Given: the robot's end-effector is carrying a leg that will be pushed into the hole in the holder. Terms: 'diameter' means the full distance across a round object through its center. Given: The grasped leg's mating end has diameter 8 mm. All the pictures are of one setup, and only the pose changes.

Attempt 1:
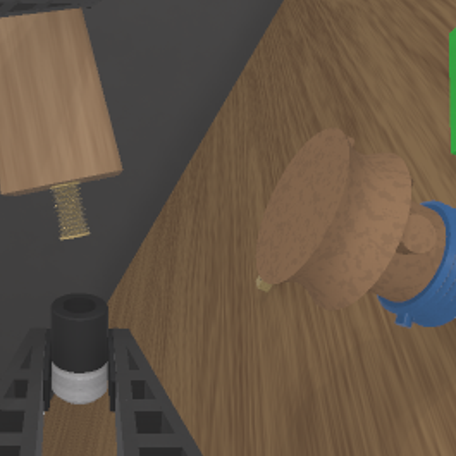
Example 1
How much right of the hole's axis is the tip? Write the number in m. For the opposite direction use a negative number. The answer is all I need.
-0.0010
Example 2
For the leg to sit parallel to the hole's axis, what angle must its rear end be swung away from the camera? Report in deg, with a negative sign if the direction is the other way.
-17
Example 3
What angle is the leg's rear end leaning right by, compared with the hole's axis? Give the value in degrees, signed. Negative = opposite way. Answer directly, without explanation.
-11

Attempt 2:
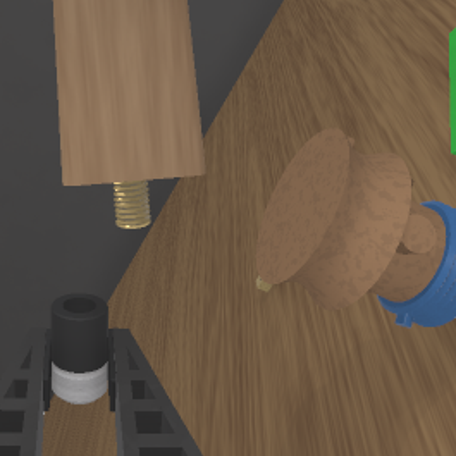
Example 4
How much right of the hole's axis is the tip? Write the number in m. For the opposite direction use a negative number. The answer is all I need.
0.0128
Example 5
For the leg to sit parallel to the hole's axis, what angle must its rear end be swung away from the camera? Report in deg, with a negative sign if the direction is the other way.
-1
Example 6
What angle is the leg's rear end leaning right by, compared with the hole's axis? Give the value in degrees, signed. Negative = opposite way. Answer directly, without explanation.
-5

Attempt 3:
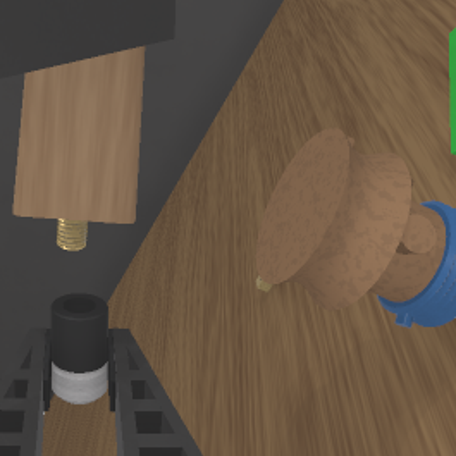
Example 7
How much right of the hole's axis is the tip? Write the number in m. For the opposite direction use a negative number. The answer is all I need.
-0.0021
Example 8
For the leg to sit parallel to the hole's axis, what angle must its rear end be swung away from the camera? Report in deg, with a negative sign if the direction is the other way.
6
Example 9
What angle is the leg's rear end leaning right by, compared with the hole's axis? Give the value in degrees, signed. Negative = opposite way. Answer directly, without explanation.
4

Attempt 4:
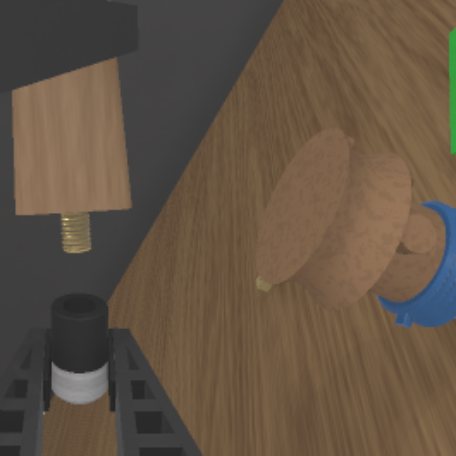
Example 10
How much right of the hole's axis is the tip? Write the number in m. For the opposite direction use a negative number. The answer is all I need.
-0.0005
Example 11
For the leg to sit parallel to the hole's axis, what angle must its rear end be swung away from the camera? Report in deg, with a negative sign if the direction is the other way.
-5
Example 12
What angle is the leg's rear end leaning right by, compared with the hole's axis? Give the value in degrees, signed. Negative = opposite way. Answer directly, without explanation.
-4

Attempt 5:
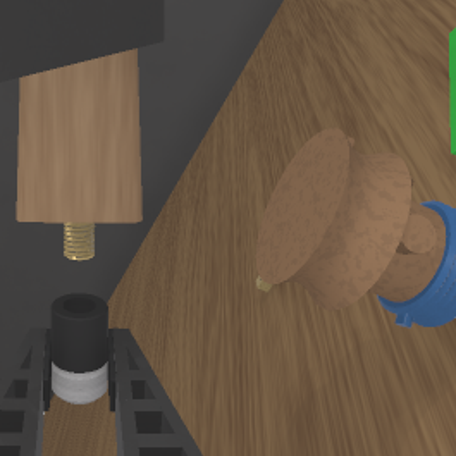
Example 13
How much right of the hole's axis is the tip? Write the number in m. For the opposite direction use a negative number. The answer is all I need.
0.0000
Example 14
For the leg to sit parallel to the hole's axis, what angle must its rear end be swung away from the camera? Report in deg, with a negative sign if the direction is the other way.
0
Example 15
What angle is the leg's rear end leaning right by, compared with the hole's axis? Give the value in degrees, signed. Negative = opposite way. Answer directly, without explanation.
0

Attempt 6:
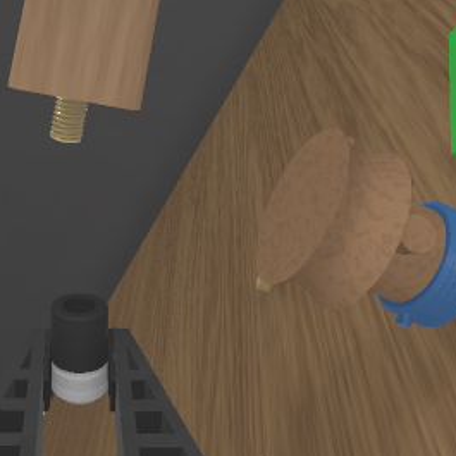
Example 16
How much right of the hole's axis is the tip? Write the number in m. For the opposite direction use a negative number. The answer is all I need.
-0.0034
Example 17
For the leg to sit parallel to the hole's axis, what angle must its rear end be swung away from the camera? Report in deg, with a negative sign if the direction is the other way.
8
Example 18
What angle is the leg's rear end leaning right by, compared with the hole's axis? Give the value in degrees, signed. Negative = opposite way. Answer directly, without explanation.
10

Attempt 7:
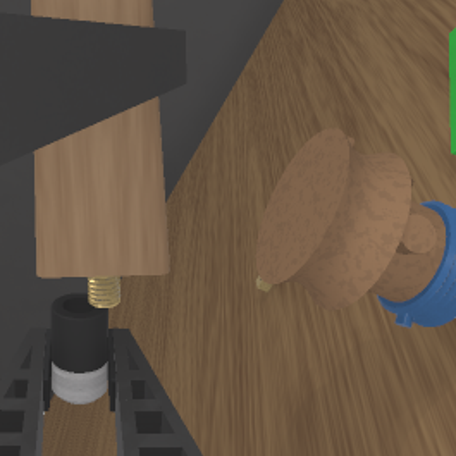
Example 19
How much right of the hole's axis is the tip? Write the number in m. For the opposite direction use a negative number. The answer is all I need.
0.0063
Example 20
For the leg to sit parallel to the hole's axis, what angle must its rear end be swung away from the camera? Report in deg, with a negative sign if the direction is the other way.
2
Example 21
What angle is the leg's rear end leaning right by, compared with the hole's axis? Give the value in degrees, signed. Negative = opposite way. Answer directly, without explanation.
-3

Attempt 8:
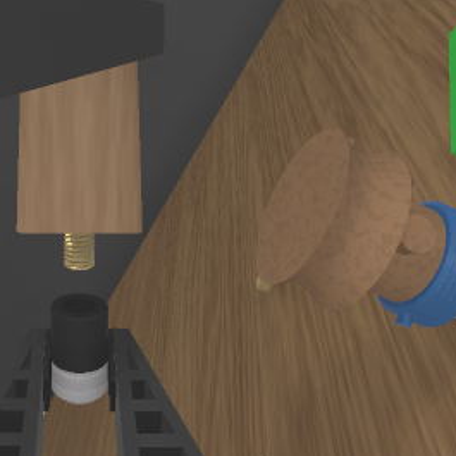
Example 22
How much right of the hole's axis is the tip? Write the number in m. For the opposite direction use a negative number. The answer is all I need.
0.0000
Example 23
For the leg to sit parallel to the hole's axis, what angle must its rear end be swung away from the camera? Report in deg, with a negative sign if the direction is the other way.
0
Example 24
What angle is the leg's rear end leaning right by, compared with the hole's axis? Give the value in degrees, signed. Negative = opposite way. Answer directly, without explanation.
0
